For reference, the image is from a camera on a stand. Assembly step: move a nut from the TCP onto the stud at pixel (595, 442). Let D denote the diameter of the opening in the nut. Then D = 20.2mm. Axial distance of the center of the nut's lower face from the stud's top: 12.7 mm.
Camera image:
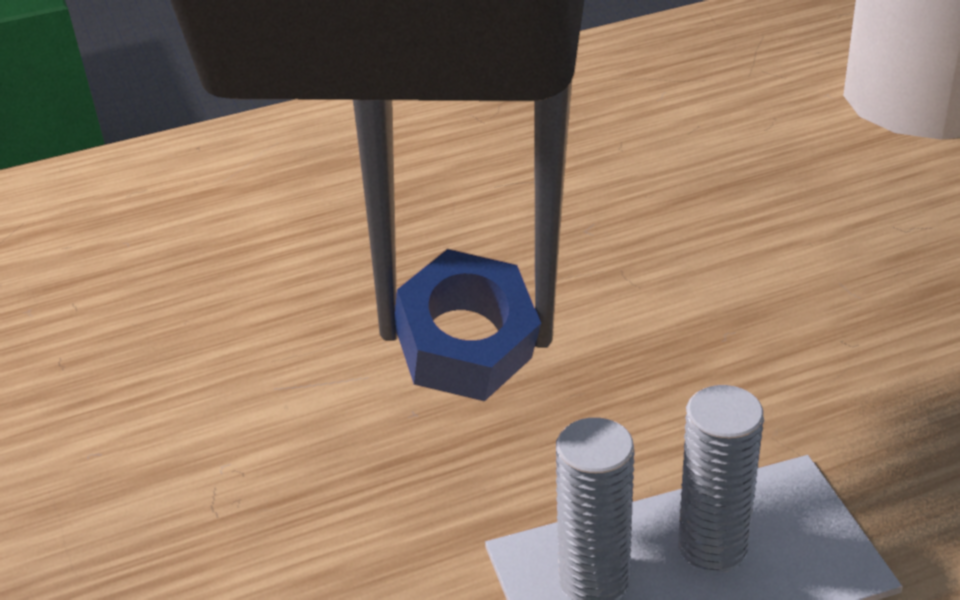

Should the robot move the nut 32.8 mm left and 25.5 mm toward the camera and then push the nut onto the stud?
Not yet. That move goes the wrong way. Swing the nut's upper end 8° left and 17° away from the camera, pivoting on its leading end. Shift the nut 32.8 mm right and 25.5 mm toward the camera. Then guide it straight on.

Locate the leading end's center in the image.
(462, 342)

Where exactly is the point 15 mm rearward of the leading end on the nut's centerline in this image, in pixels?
(468, 310)

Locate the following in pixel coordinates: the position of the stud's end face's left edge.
(559, 443)

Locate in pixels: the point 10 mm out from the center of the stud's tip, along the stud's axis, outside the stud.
(595, 413)

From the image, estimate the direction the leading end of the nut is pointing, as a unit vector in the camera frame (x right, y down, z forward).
[-0.10, 0.56, 0.82]

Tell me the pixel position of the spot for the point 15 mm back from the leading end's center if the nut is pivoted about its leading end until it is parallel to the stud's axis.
(459, 297)

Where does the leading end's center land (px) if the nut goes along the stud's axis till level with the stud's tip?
(465, 378)
